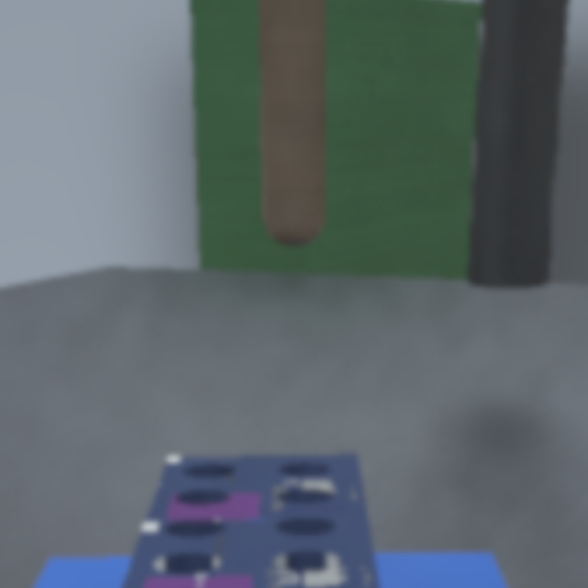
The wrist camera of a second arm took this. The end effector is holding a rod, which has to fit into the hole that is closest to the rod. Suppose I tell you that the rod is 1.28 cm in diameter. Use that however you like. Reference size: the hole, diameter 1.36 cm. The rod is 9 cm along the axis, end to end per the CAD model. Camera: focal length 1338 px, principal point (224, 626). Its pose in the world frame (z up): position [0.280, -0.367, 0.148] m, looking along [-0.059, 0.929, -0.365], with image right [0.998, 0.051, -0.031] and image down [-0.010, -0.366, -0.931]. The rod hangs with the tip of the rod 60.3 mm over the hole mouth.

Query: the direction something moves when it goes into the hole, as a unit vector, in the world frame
[0.00, 0.00, -1.00]

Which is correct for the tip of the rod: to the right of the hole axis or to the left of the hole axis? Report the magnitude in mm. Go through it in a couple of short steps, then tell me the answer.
Tip at (294, 246), hole at (305, 526)
Gap along the axis ≈ 60.3 mm
Pushed straight in, it lands at (298, 529)
Its miss has a component of 7.9 px to the left
Scale that way ≈ 4.53 px/mm
Offset = 7.9 / 4.53 = 1.7 mm
Answer: left, 1.7 mm

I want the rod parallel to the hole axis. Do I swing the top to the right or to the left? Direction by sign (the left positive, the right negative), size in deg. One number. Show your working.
Tip at (294, 246)
30 mm back along its center line: (293, 88)
If it were straight, that would be at (293, 88)
The difference has a component of 0.0 px to the right
At about 5.12 px/mm, that's 0.0 / 5.12 = 0.0 mm
Its top leans asin(0.0 / 30) = 0° that way
Answer: 0

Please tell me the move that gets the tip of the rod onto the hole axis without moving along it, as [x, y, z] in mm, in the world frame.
[1.7, 2.4, 0.0]

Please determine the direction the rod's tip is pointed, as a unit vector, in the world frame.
[0.00, 0.00, -1.00]

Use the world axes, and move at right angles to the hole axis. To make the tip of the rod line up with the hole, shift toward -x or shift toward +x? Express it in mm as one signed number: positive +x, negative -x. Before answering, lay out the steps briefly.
Move to the right ≈ 1.7 mm, along [1.00, 0.00, 0.00]
Move further from the camera ≈ 2.4 mm, along [0.00, 1.00, 0.00]
x: 1.7 × 1.0 + 2.4 × 0.0 = 1.7 mm
Answer: 1.7
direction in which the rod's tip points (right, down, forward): [0.03, 0.93, 0.36]
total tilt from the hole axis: 0°
